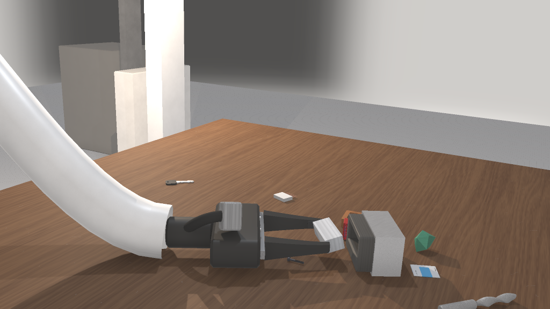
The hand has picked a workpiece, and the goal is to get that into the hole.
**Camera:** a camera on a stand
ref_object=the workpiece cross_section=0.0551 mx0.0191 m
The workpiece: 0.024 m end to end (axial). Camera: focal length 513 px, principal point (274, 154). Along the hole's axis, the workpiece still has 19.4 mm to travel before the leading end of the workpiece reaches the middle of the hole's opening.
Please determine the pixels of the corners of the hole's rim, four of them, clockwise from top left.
(349, 221), (358, 241), (356, 258), (347, 237)

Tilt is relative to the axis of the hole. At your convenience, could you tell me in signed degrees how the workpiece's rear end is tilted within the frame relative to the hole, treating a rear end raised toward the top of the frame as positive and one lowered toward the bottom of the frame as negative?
-17°

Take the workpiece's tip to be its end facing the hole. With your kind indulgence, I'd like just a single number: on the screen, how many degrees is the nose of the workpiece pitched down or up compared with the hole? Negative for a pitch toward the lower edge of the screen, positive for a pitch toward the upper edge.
+17°

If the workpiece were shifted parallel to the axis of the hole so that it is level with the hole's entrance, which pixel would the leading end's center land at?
(351, 232)

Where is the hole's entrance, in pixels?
(352, 239)

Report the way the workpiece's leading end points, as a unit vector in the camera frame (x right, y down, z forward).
[0.96, -0.26, 0.14]

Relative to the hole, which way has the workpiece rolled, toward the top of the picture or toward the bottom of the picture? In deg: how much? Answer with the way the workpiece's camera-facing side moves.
Down, 3 deg

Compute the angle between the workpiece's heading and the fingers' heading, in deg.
17 deg

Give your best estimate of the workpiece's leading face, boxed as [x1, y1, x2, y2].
[329, 217, 344, 248]

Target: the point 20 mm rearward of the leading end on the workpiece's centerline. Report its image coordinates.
(322, 236)

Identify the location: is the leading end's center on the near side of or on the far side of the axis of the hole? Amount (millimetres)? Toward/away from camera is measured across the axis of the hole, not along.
Hard to tell from this view: probably between 4.0 mm to the far side and 31.0 mm to the far side. A closer look or another angle would help.

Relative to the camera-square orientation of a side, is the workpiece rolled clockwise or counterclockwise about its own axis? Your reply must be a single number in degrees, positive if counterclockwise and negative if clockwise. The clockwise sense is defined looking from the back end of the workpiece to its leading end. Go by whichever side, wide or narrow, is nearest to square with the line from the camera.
-31

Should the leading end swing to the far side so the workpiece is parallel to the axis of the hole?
No

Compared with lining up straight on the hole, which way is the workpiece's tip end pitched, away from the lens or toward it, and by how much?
Away from the lens, 2°

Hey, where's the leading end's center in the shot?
(336, 232)
